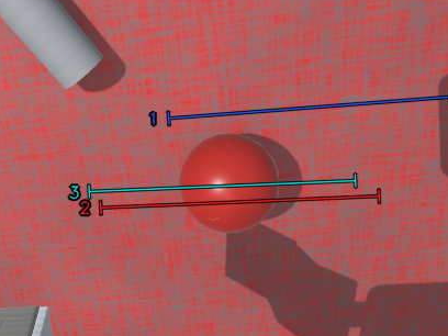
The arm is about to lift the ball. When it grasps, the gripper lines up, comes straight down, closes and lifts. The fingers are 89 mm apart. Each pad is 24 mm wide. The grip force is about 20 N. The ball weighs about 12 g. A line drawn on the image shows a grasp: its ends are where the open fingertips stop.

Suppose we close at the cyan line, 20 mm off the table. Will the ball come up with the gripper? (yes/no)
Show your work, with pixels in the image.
Open fingertips: [89, 191] and [355, 180]
Way in: clear.
The fingers overlap it by 14 mm from their tips.
Width at the pads: 32 mm
Once gripped, the pads press on it about 10° from head-on.
Weight: about 12 g
Center of mass: [228, 183], 0 mm horizontally from the middle of where it's gripped
The pads can hold that.
Answer: yes
